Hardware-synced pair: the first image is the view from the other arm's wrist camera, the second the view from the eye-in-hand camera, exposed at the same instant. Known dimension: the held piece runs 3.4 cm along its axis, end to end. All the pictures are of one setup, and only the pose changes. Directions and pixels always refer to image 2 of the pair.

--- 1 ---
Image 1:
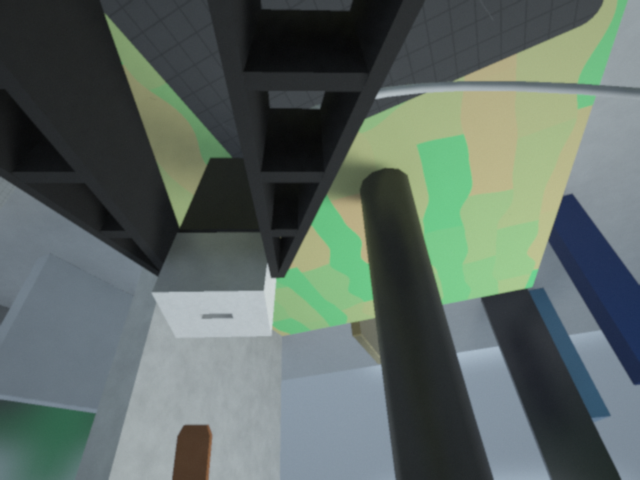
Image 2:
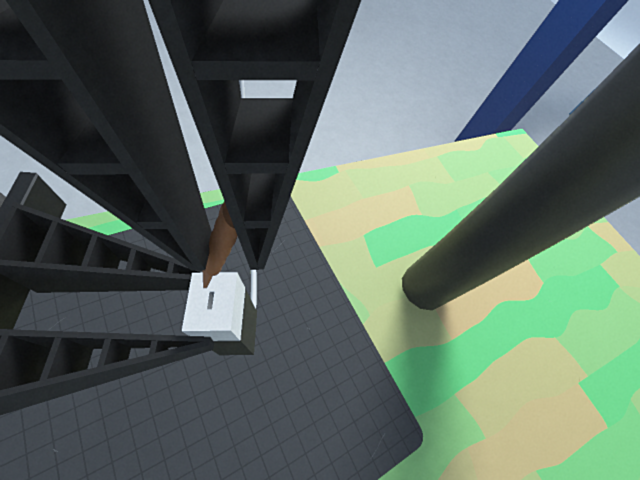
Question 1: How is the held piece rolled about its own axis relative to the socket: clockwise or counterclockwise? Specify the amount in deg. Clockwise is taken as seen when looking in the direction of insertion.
counterclockwise, 10.4 degrees
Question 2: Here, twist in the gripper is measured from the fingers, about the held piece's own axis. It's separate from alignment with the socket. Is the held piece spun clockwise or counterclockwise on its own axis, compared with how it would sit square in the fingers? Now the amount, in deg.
counterclockwise, 10.5 degrees
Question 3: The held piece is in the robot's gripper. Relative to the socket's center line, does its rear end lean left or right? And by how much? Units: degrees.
right, 24.1 degrees

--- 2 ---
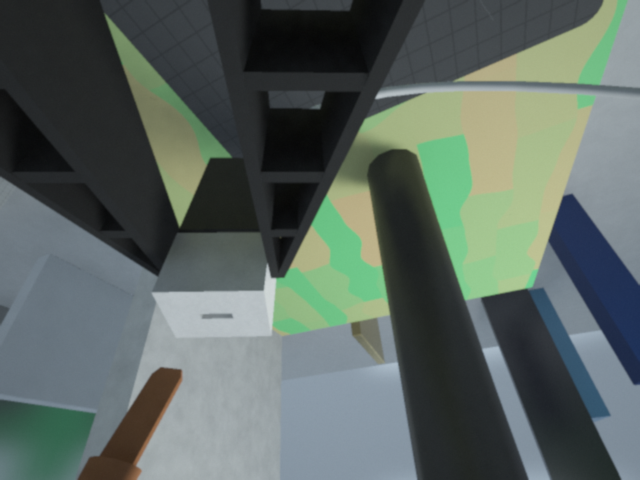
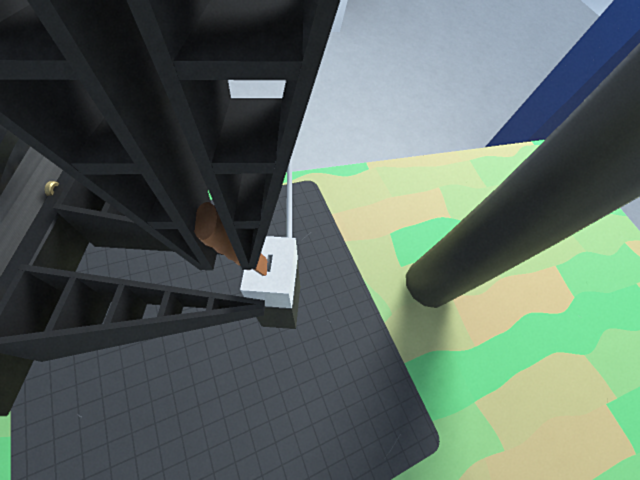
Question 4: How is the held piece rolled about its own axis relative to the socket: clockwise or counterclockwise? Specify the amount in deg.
counterclockwise, 5.1 degrees
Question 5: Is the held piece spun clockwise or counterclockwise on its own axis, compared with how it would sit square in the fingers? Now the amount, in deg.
counterclockwise, 0.8 degrees
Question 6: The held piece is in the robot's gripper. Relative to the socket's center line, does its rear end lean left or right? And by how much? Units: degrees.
left, 11.4 degrees
